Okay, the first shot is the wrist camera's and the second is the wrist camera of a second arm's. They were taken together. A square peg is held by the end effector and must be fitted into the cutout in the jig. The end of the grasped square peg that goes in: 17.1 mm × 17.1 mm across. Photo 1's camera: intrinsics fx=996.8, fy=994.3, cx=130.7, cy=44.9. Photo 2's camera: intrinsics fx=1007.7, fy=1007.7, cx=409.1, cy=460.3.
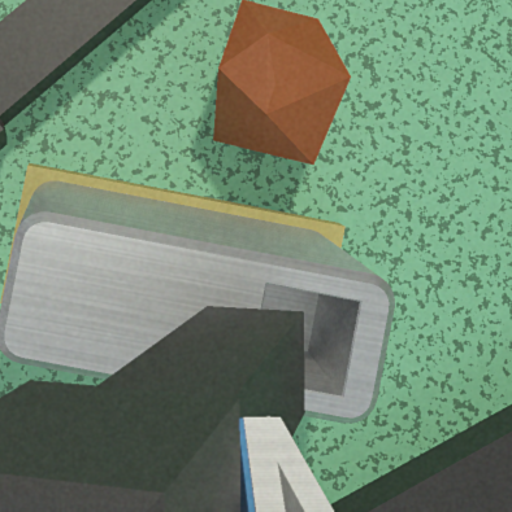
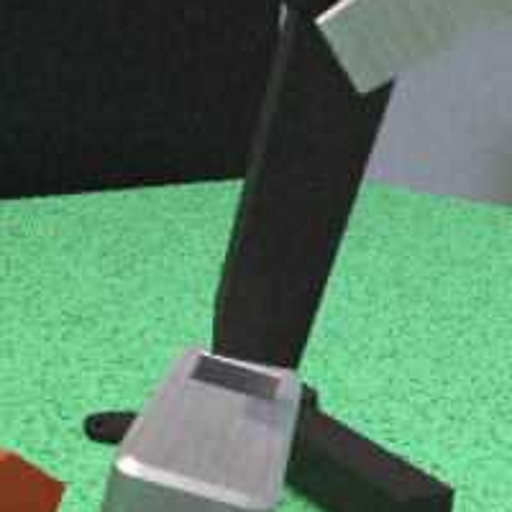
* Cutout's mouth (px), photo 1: x=304, y=340
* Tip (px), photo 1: x=255, y=358
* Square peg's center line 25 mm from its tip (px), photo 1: x=223, y=394
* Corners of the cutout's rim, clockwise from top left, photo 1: x=267, y=284, x=360, y=302, x=342, y=396, x=248, y=379
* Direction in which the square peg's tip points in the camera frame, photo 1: [0.31, 0.08, 0.95]
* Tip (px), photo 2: x=255, y=336
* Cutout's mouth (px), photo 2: x=237, y=376
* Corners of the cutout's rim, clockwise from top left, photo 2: x=202, y=352, x=280, y=376, x=273, y=402, x=189, y=377
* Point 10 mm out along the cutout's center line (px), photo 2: x=249, y=334
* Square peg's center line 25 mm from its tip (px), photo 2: x=284, y=233
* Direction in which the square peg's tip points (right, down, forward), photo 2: [-0.32, 0.68, 0.66]
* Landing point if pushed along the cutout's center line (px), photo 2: x=237, y=396
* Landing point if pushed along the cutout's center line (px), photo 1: x=243, y=337
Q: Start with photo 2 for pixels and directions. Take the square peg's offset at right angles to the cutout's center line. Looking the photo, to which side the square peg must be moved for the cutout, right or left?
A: Left
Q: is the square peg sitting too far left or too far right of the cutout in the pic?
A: too far right
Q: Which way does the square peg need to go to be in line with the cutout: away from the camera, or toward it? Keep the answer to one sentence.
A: It needs to go away from the camera.
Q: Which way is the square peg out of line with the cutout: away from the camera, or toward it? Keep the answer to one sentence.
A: It is out of line toward the camera.
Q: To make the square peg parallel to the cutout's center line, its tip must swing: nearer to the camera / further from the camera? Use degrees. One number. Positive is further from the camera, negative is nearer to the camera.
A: -20.7
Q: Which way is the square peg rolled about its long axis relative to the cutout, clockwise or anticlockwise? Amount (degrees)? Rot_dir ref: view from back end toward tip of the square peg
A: Anticlockwise, 11.6°
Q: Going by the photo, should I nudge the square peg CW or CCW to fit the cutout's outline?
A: Nudge it 11.6° CW.
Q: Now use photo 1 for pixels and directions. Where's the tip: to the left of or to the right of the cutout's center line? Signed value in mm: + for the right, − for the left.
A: -11.7
